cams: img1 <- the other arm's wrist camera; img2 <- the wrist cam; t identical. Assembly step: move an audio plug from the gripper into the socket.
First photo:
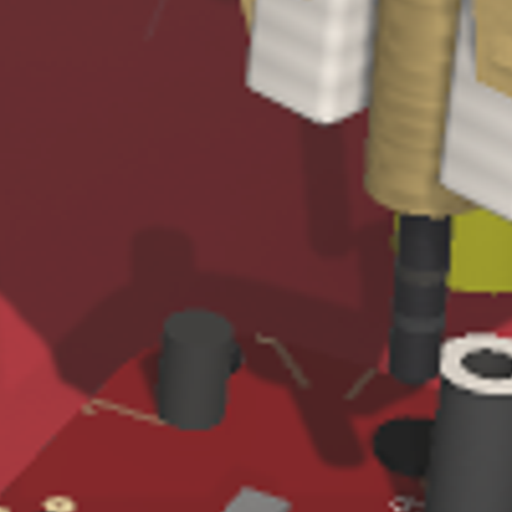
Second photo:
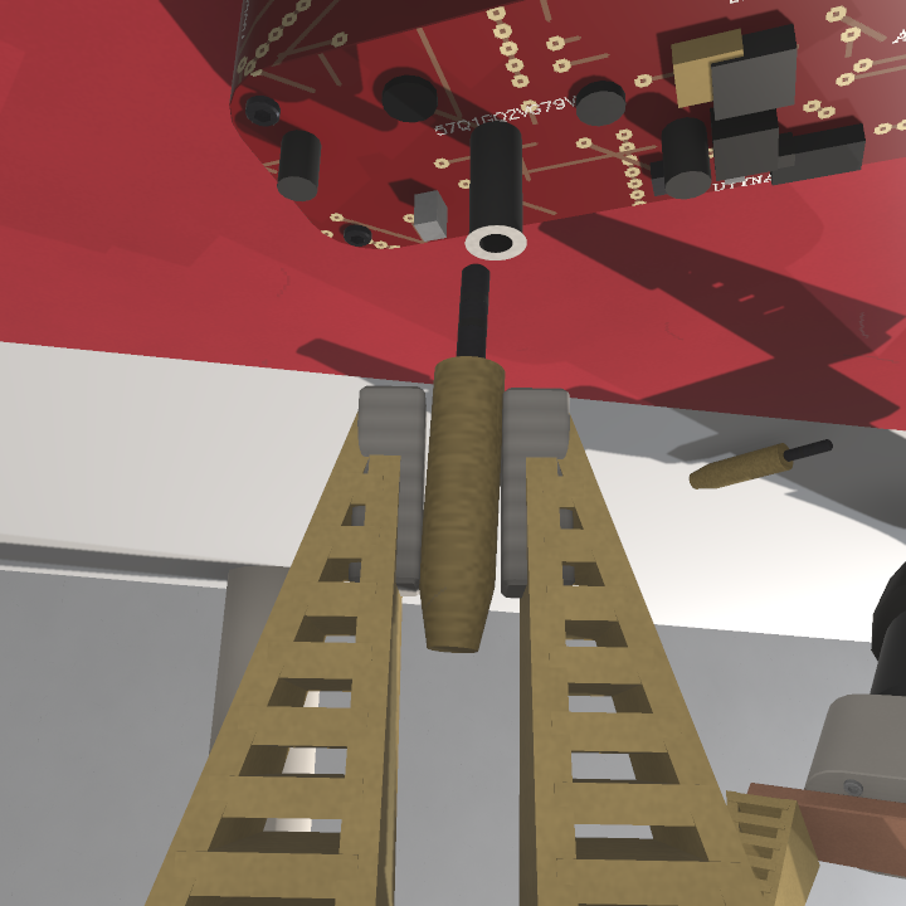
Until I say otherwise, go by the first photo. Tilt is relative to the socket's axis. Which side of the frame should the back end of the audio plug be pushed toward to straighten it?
Right
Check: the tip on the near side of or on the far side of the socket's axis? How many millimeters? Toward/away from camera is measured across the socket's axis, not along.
near side, 3.0 mm
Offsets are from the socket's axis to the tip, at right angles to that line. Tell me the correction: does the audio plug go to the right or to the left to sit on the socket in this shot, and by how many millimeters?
To the right, 4.9 millimeters
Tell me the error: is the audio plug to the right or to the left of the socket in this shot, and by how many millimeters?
To the left, 4.9 millimeters
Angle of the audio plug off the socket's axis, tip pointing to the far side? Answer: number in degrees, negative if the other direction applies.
-2
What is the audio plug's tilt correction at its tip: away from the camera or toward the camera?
The tip needs 2° away from the camera.
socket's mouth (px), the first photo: x=490, y=364
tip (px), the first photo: x=413, y=376
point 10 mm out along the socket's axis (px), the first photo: x=508, y=233
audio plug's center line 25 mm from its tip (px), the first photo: x=441, y=31
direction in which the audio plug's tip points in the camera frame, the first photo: [-0.07, 0.91, 0.40]
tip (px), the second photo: x=476, y=269
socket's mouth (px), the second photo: x=495, y=243
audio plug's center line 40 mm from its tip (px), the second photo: x=456, y=590
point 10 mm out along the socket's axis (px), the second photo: x=495, y=318
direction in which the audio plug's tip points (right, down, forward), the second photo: [0.06, -0.94, 0.34]
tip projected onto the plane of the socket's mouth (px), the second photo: x=476, y=267
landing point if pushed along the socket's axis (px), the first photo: x=413, y=378
